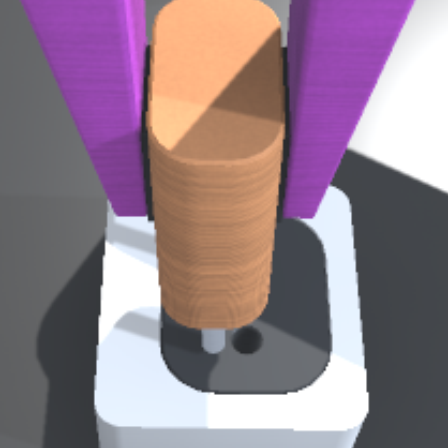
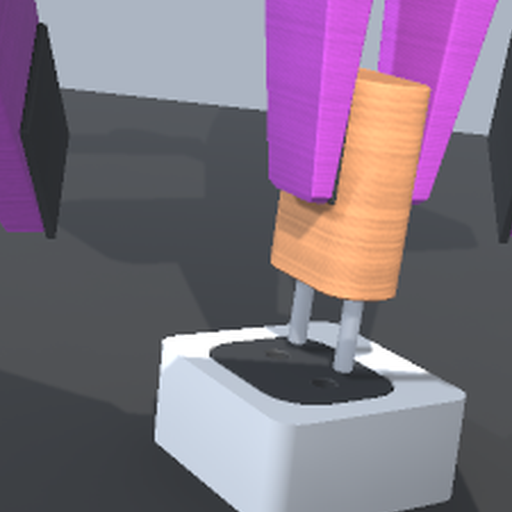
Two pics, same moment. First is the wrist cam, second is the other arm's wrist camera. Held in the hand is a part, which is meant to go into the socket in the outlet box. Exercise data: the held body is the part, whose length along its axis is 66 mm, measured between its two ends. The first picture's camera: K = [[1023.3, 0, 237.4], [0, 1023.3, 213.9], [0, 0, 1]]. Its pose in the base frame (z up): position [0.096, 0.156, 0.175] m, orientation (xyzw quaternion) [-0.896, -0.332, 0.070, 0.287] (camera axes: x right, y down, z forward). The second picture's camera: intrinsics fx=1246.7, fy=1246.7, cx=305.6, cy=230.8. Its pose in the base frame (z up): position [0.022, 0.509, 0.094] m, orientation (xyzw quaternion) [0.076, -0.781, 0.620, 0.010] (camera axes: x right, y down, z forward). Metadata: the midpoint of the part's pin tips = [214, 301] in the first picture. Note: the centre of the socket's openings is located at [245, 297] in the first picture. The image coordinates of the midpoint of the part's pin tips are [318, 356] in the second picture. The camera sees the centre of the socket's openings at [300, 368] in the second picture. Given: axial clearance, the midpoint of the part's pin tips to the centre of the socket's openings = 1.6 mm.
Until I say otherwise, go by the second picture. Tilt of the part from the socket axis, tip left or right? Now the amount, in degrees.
2° left

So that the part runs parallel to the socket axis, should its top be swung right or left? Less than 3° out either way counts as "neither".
neither

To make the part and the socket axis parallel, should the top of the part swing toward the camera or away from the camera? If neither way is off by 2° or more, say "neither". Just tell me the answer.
neither

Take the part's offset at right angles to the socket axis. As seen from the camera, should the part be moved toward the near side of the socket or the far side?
near

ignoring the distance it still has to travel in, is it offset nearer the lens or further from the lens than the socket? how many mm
further from the lens, 5.3 mm

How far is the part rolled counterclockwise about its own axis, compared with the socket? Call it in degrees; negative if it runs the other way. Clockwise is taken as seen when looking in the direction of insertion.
0

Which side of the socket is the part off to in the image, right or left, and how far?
Right, 3.9 mm

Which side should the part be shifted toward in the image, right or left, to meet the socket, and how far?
Left, 3.9 mm
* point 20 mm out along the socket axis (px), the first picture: [253, 243]
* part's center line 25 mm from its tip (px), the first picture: [214, 229]
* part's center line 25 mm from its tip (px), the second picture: [335, 252]
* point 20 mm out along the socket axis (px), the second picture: [309, 283]
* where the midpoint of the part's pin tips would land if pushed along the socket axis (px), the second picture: [318, 362]
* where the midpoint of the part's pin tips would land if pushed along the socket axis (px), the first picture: [213, 305]

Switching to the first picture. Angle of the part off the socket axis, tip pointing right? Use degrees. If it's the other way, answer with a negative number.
2

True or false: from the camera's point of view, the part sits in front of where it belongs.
True

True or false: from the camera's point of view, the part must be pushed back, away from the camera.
True
